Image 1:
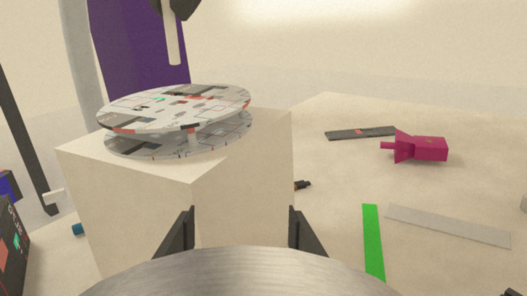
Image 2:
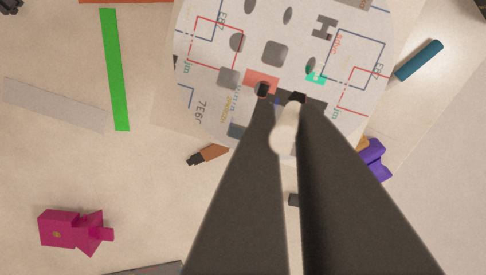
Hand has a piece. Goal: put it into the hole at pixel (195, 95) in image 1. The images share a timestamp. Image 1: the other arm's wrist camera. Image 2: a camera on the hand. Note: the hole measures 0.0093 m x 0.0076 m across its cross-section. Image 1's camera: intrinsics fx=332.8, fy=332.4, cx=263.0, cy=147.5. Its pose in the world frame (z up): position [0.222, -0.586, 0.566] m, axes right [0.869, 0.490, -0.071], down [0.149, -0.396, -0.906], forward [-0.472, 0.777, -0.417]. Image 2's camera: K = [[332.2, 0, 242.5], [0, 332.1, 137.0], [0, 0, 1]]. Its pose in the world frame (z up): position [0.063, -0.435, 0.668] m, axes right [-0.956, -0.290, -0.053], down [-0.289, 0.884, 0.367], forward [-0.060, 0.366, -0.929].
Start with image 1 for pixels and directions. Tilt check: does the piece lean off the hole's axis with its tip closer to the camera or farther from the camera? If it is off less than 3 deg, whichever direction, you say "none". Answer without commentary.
farther
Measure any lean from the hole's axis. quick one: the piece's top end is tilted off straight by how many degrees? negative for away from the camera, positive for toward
+12°
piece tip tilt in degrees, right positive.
-3
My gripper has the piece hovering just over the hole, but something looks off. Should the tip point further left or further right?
Further right.
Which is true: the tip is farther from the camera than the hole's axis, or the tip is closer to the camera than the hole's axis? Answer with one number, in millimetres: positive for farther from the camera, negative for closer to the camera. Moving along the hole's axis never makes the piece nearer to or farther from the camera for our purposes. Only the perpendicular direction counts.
9.0
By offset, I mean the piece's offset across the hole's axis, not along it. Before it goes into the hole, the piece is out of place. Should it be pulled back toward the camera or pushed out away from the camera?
Pulled back
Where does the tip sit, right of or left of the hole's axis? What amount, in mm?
11.0 mm left
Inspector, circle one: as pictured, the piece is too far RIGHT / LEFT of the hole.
Left
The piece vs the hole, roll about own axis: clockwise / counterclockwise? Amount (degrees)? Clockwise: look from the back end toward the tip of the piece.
4 deg counterclockwise
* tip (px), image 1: [175, 62]
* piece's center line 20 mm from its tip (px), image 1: [171, 36]
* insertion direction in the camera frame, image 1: [0.07, 0.91, 0.42]
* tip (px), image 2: [293, 109]
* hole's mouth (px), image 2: [262, 89]
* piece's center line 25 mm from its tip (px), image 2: [291, 118]
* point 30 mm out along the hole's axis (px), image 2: [263, 106]
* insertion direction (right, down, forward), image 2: [0.05, -0.37, 0.93]
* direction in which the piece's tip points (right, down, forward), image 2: [0.19, -0.21, 0.96]
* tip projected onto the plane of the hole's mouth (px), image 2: [289, 96]
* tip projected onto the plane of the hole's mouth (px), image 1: [180, 94]
